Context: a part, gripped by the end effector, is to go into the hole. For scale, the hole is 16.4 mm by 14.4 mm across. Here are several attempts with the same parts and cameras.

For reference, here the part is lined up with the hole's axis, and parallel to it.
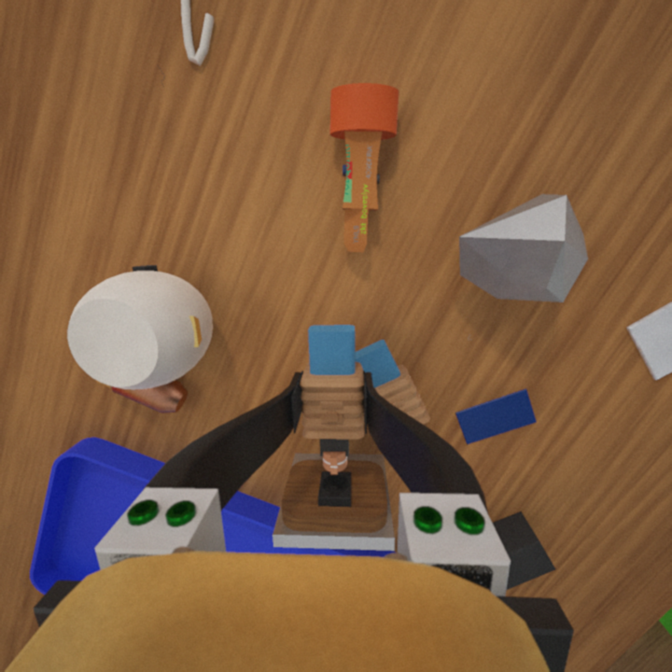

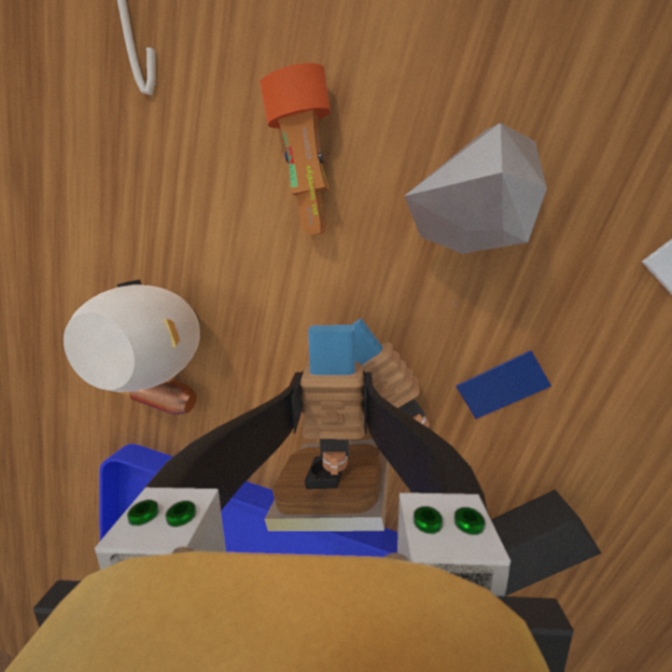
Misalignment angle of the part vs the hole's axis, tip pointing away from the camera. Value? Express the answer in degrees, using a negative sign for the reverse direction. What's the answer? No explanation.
4
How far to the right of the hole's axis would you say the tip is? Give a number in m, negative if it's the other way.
0.006
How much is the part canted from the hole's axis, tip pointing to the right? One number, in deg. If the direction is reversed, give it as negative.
-10
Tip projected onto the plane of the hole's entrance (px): (335, 466)

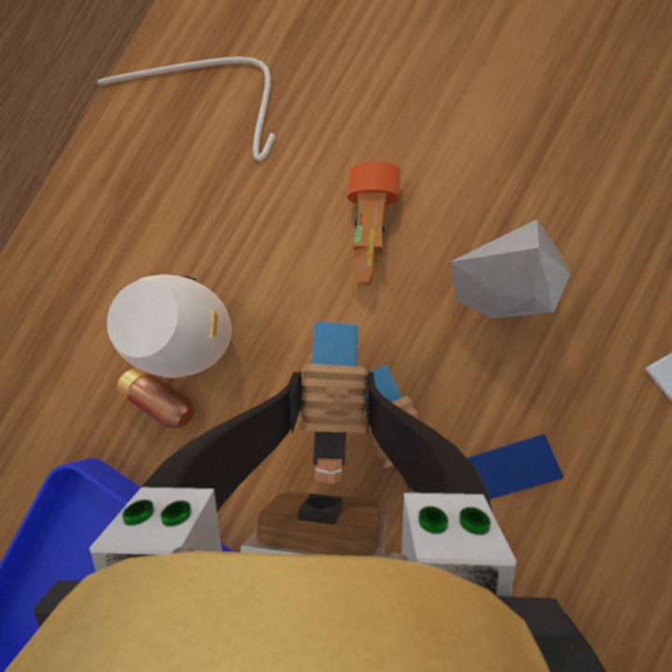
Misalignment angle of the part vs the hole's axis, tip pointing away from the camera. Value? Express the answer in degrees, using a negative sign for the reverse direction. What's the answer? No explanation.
0
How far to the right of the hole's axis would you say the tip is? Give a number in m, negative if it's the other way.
0.002
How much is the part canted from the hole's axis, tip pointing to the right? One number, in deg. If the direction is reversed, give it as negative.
0
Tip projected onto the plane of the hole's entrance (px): (326, 504)
